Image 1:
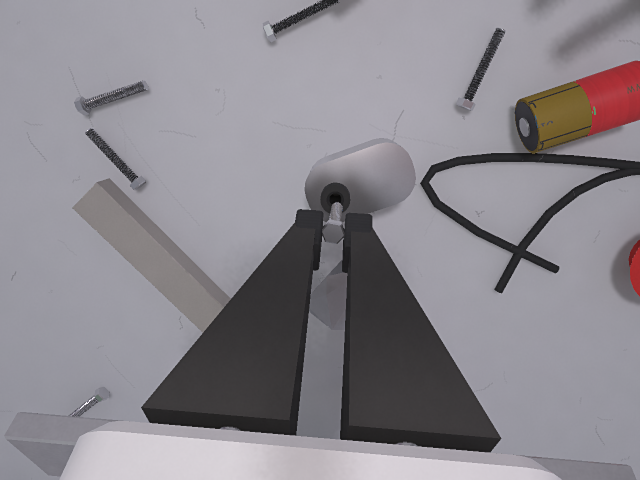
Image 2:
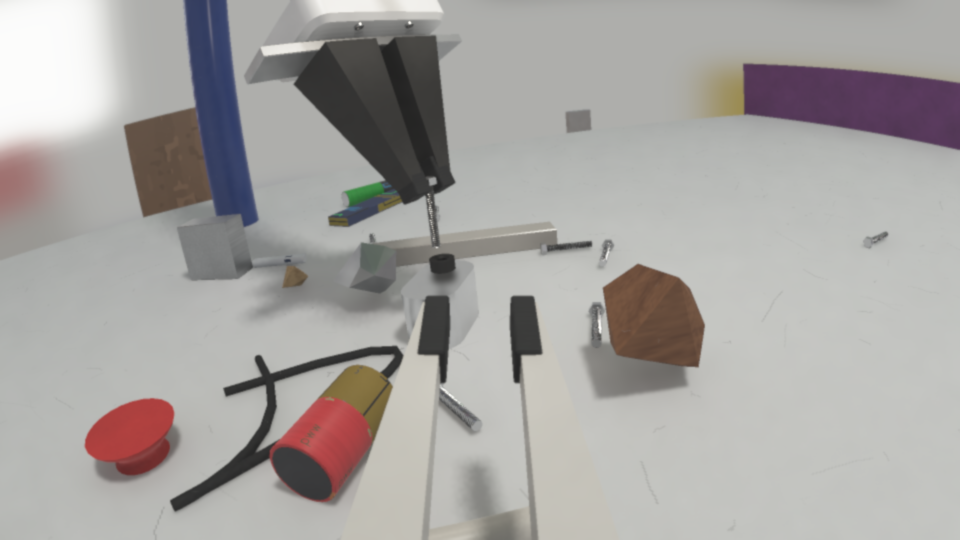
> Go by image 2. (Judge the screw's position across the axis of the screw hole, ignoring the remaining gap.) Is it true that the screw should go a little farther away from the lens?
No
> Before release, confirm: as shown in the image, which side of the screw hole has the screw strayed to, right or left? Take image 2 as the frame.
Left
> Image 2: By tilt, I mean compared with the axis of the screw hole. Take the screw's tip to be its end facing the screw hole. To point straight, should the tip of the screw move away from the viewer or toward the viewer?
away
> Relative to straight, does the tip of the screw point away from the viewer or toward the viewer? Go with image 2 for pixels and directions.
toward
